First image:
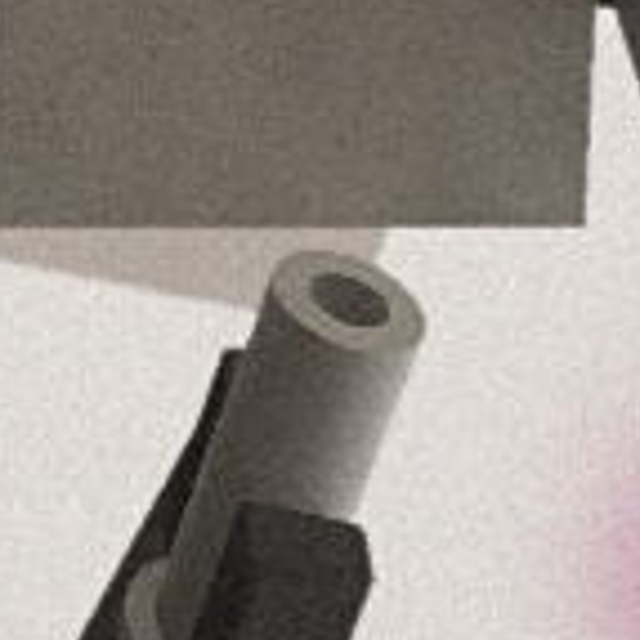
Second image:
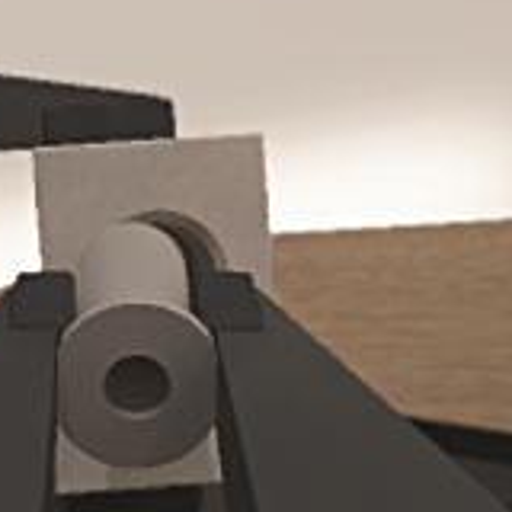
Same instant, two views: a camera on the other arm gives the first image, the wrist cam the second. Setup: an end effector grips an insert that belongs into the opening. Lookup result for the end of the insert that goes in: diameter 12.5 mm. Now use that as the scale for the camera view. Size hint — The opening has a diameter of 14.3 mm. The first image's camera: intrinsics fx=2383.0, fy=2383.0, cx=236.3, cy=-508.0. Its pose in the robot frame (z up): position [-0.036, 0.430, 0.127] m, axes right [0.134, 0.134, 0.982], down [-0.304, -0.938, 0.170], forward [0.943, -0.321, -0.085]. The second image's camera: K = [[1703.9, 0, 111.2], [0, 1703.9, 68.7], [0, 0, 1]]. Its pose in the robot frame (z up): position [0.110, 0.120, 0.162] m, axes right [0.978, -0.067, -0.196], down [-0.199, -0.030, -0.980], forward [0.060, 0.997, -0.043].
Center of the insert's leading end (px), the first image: x=349, y=300
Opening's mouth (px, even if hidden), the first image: x=335, y=117
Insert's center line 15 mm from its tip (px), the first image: x=289, y=461
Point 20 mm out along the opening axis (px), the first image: x=331, y=336
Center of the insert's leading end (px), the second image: x=130, y=274
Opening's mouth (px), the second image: x=160, y=279
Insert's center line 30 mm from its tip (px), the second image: x=136, y=373
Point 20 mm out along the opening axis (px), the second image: x=172, y=283
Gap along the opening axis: 13 mm
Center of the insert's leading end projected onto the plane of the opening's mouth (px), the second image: x=125, y=273
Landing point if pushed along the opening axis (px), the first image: x=352, y=148
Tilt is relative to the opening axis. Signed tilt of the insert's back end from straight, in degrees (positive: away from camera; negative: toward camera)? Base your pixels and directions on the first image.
-4°
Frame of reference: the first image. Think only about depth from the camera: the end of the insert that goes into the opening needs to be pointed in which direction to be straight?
Toward the camera
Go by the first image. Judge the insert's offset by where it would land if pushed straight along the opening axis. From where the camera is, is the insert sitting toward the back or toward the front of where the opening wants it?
front
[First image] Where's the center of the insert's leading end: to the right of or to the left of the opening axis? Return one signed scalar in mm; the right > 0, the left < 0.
1
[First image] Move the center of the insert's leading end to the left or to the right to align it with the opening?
Left
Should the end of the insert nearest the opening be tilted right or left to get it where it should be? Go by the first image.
left
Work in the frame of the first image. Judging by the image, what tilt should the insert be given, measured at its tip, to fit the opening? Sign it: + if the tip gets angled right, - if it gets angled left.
-17°
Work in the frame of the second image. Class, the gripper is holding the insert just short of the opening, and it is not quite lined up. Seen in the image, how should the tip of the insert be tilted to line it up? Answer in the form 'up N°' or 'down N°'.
down 18°
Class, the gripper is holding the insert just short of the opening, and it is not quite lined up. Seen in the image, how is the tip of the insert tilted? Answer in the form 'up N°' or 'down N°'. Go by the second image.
up 18°
